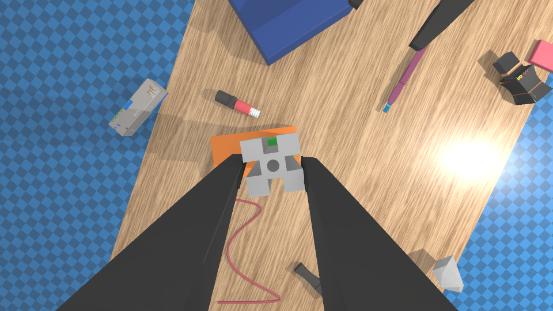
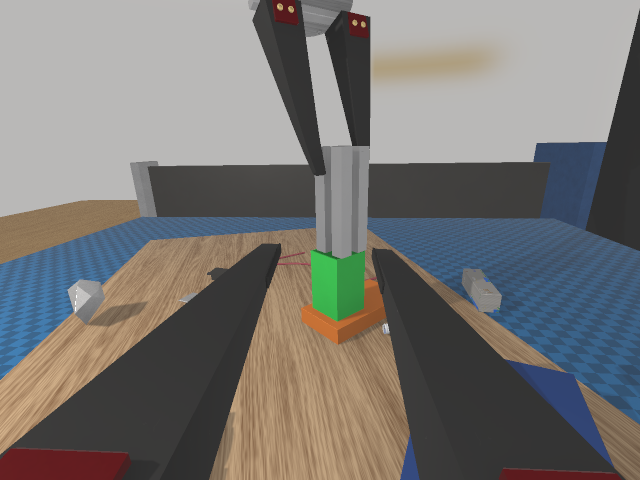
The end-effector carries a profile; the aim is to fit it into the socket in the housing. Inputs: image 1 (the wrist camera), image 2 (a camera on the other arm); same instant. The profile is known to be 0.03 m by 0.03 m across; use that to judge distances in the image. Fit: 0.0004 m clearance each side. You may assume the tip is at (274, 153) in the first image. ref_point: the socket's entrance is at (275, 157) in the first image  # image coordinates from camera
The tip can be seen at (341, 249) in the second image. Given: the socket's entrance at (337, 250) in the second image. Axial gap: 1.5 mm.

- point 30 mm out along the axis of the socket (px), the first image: (275, 161)
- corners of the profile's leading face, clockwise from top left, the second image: (316, 249), (341, 242), (366, 249), (341, 258)
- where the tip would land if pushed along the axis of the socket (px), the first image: (274, 152)
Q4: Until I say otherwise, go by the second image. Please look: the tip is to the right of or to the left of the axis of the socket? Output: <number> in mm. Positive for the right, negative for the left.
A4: 3.3
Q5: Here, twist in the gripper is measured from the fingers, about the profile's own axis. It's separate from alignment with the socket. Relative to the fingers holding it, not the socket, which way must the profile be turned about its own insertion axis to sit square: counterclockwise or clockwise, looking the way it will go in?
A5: Clockwise
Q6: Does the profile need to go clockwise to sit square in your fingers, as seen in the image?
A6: Yes
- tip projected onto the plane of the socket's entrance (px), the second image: (341, 251)
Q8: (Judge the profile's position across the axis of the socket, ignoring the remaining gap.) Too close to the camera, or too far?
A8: Too close.
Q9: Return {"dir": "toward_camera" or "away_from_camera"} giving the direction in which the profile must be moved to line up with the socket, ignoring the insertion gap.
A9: {"dir": "away_from_camera"}
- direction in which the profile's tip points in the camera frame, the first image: [0.00, -0.09, 1.00]
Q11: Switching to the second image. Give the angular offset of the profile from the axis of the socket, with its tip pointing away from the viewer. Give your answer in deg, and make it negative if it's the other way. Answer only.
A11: 1
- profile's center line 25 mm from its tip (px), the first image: (273, 155)
